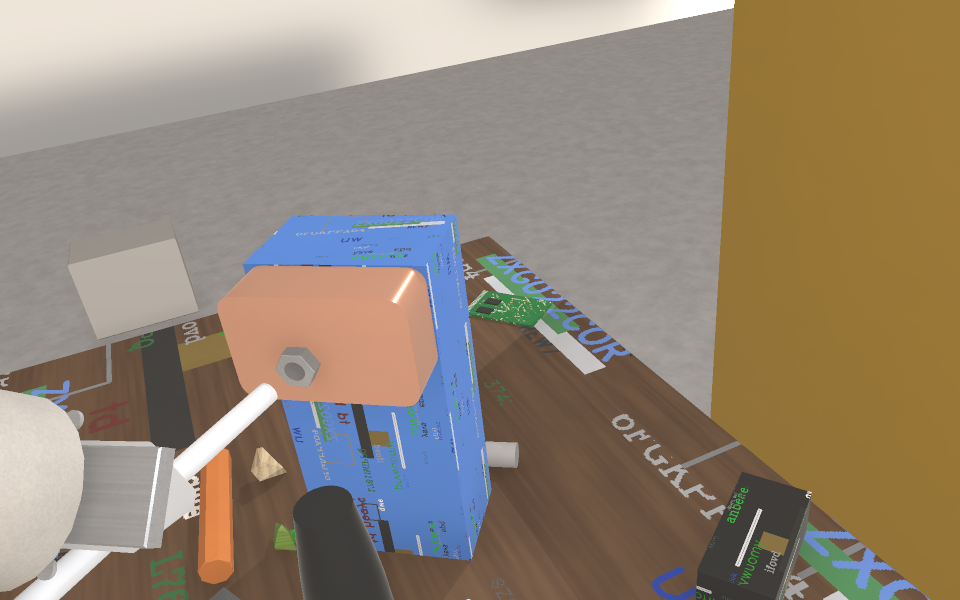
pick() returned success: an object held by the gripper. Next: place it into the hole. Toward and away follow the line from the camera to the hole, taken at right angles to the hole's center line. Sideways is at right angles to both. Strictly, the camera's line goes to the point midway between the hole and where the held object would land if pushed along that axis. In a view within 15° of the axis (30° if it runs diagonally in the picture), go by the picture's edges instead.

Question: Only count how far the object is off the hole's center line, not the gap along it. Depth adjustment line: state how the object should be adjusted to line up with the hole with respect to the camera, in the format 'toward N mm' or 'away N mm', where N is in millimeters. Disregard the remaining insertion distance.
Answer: away 1 mm
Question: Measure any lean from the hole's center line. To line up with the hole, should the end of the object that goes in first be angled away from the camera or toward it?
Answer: away
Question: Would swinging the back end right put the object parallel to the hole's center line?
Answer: yes
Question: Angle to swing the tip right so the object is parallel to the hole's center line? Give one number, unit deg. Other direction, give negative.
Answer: -10
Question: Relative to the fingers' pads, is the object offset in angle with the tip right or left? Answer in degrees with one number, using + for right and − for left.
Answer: +12
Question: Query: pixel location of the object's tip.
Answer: (268, 392)
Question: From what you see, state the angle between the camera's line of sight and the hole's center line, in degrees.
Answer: 44°
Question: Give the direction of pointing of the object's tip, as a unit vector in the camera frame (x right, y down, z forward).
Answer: [0.42, -0.47, 0.77]
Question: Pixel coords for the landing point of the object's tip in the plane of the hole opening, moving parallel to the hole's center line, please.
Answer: (289, 364)
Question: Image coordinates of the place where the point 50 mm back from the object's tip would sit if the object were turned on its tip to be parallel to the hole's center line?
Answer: (196, 487)
